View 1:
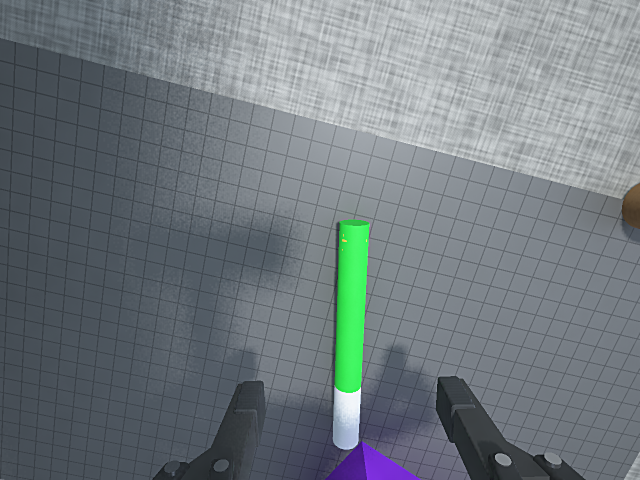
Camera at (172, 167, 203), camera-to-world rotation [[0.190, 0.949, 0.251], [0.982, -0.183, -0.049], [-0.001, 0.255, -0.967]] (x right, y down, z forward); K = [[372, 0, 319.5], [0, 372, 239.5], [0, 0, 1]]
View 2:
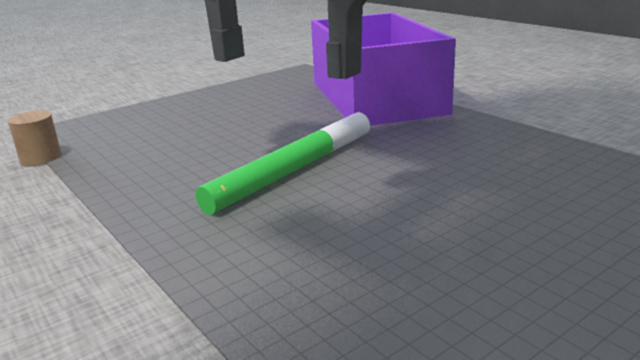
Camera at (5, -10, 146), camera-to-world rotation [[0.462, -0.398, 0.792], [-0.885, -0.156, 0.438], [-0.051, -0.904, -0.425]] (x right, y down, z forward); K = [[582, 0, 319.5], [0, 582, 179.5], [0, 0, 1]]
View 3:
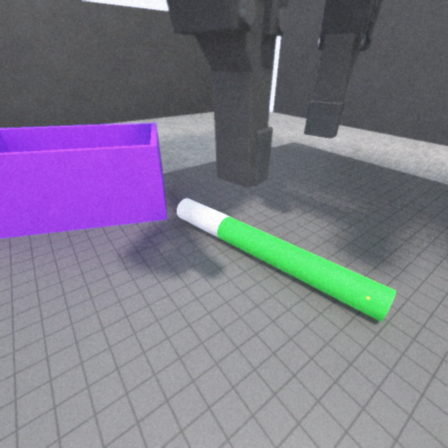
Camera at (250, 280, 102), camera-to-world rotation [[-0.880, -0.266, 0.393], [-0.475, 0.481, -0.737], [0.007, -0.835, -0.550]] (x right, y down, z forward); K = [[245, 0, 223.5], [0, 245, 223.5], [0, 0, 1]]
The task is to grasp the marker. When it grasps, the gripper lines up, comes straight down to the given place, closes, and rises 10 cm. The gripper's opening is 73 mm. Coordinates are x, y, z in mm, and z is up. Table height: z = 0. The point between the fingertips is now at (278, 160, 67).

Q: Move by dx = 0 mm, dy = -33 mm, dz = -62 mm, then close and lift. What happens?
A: A finger hits the marker on the way in.

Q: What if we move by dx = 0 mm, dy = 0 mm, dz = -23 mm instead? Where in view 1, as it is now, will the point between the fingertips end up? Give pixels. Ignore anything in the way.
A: (346, 364)
